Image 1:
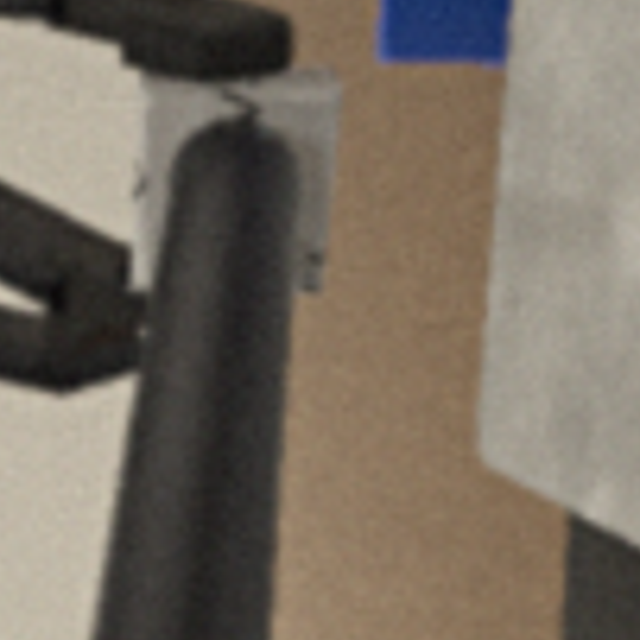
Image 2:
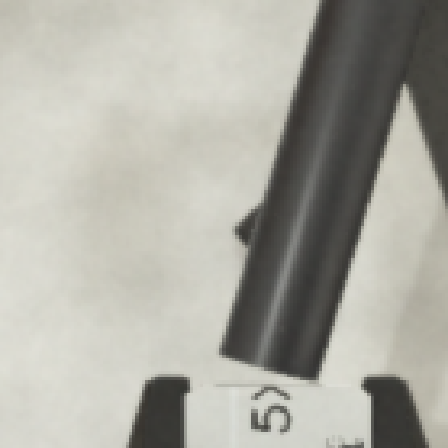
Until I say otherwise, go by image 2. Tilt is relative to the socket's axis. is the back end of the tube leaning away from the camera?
no

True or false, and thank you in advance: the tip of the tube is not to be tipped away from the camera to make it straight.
True

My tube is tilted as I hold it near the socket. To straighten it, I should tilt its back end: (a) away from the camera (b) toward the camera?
a

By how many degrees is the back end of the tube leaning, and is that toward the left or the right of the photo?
16°, toward the right.
